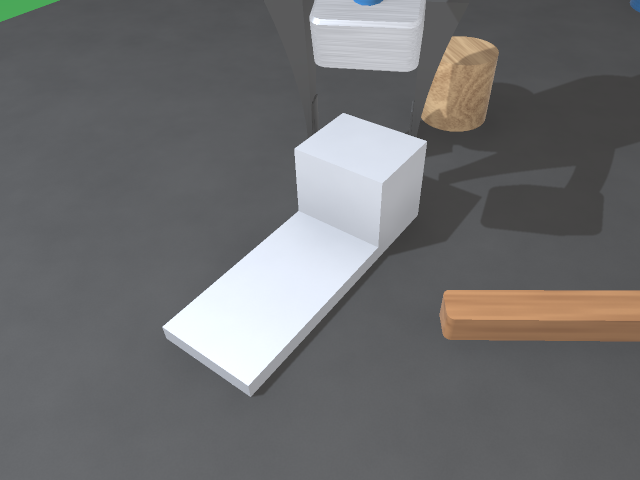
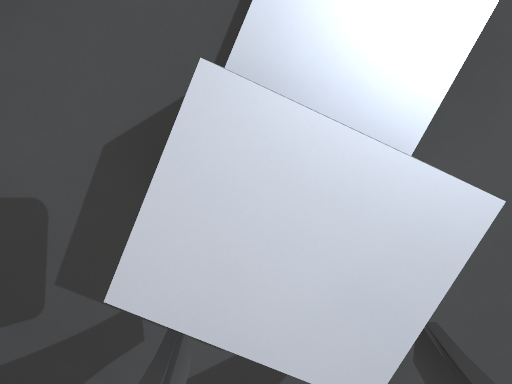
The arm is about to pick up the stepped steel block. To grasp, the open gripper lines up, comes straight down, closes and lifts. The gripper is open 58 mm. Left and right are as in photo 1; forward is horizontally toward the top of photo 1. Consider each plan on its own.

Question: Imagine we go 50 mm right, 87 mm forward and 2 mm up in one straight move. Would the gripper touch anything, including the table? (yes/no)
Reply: yes

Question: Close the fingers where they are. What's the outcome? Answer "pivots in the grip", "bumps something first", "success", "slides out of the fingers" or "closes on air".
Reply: slides out of the fingers

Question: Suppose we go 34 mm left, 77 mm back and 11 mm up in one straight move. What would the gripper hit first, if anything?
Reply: The stepped steel block

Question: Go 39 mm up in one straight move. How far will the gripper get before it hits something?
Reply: All the way

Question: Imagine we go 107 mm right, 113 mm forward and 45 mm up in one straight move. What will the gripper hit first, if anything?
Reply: Nothing
